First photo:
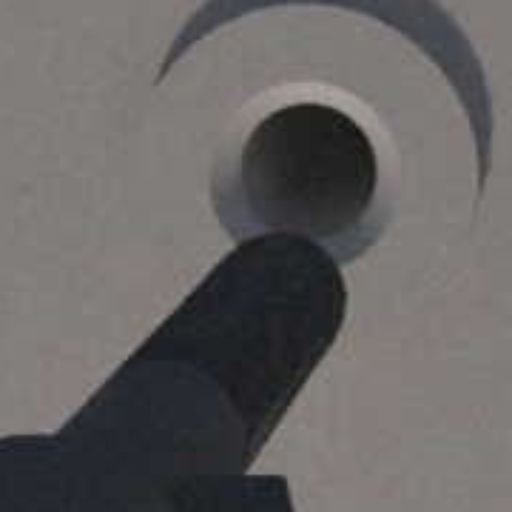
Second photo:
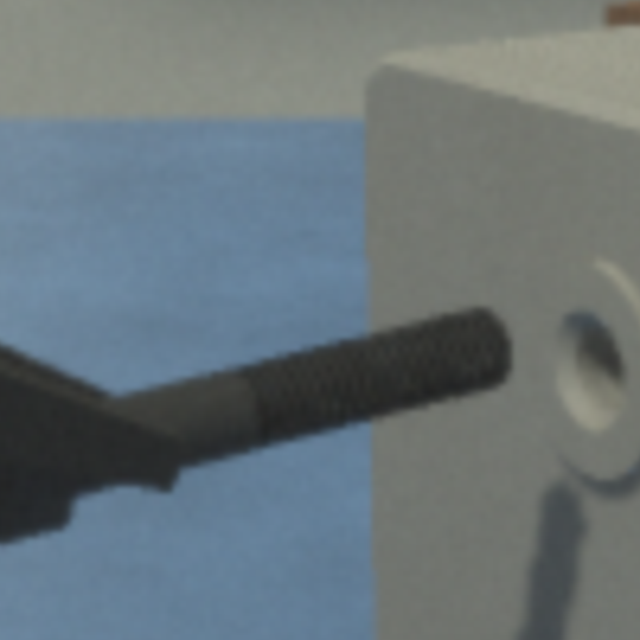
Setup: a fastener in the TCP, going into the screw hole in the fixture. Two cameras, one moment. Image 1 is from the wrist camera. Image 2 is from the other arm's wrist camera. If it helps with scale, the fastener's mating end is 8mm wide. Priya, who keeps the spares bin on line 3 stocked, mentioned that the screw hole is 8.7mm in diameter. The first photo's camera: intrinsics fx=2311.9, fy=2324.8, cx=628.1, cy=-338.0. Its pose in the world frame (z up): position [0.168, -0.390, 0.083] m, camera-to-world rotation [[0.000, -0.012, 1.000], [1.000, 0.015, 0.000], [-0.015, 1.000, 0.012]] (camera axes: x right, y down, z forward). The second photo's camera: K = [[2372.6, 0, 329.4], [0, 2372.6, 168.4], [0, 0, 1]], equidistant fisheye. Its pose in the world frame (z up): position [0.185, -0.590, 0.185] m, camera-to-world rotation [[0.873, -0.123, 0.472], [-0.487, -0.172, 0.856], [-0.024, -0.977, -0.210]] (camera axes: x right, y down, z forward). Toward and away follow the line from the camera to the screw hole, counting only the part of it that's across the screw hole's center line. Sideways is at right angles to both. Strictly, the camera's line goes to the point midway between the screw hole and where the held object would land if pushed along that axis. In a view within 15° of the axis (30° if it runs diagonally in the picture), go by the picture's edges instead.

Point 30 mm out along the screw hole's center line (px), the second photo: (318, 424)
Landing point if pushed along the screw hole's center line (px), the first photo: (308, 246)
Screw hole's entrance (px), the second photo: (588, 370)

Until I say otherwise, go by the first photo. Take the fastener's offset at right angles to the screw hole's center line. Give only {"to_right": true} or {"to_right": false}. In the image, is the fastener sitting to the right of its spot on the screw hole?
{"to_right": true}
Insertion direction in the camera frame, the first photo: [0.00, -0.01, 1.00]
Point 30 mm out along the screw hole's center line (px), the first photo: (219, 320)
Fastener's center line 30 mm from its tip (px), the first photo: (148, 462)
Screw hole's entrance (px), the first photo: (304, 177)
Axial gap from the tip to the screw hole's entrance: 11.2 mm
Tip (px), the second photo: (490, 346)
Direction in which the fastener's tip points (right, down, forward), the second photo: [0.85, -0.17, 0.50]

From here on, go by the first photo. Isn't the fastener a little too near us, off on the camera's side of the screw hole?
No

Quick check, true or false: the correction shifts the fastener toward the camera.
True
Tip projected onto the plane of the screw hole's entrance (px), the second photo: (587, 327)
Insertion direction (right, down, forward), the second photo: [0.87, -0.12, 0.47]

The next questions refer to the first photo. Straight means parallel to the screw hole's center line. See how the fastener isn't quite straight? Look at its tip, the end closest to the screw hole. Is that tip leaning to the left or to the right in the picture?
Right

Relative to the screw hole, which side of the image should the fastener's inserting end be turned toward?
Left
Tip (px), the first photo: (280, 298)
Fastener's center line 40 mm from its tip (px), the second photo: (111, 442)

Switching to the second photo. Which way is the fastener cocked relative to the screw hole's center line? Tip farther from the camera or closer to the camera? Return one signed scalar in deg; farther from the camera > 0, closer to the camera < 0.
2

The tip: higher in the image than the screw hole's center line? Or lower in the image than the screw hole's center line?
Higher

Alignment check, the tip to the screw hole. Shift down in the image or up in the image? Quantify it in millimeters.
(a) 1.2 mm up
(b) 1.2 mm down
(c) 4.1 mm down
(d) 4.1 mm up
c
